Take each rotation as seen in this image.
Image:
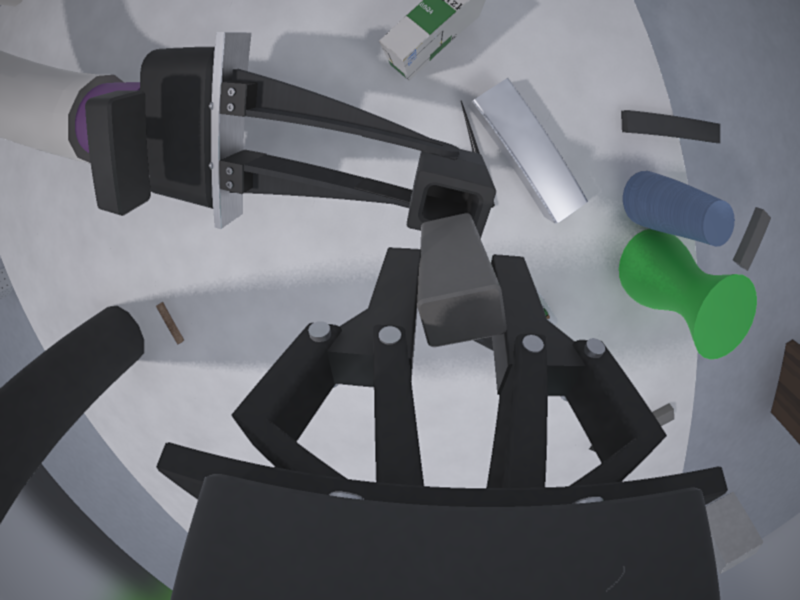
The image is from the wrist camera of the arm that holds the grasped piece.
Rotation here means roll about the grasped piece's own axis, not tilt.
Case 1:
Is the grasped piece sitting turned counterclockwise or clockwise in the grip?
Counterclockwise
